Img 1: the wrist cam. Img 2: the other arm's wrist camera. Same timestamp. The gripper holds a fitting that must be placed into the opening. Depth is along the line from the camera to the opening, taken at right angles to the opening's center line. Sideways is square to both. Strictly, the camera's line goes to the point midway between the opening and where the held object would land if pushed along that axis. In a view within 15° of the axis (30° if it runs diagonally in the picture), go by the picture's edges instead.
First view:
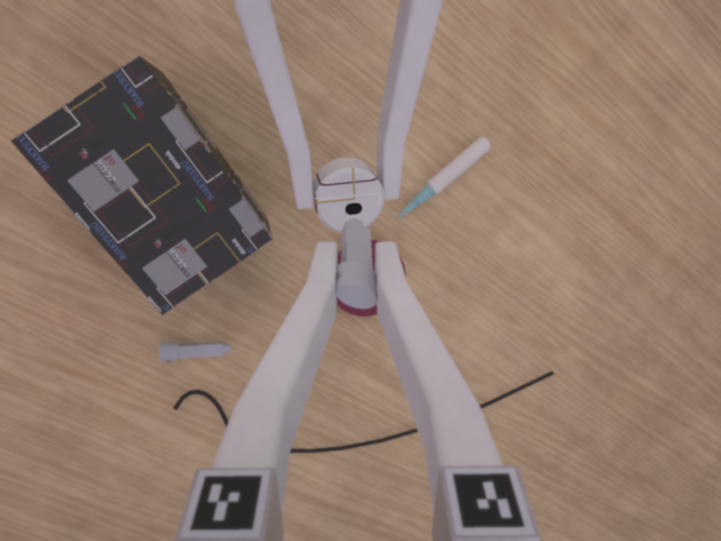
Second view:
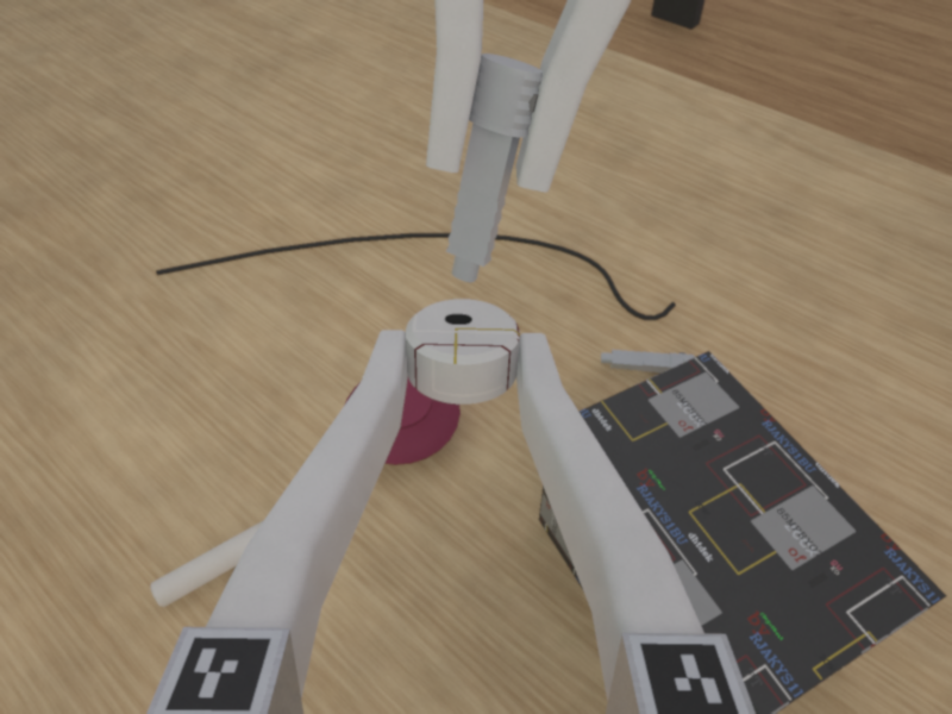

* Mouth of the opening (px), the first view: (353, 208)
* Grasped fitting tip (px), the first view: (356, 223)
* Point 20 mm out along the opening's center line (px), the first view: (361, 226)
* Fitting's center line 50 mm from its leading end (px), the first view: (356, 283)
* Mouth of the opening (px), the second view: (458, 319)
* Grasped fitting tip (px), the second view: (463, 276)
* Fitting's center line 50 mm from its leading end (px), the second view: (503, 100)
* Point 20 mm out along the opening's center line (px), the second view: (459, 259)
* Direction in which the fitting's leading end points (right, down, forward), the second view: [-0.20, 0.80, 0.57]
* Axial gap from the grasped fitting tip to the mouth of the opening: 14.0 mm
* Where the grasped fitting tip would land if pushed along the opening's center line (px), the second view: (463, 317)
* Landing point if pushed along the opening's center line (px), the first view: (350, 211)
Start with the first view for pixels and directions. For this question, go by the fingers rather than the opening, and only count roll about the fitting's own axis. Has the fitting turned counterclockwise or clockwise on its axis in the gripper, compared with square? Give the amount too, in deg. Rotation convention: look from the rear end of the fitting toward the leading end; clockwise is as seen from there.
Clockwise, 23 degrees
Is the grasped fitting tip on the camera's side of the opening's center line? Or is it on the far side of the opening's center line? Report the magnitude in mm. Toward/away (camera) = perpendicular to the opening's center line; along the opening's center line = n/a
Far side, 0.5 mm
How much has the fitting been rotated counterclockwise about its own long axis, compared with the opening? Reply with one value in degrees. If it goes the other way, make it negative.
-25
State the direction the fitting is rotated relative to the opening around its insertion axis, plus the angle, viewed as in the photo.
clockwise, 25°
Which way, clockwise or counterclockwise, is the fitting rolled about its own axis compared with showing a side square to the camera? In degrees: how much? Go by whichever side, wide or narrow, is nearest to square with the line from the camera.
Clockwise, 23 degrees
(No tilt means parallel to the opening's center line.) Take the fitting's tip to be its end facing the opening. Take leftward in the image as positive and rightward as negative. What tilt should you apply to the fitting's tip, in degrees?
10°
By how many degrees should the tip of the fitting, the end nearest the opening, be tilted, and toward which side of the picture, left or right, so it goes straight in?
10° to the left
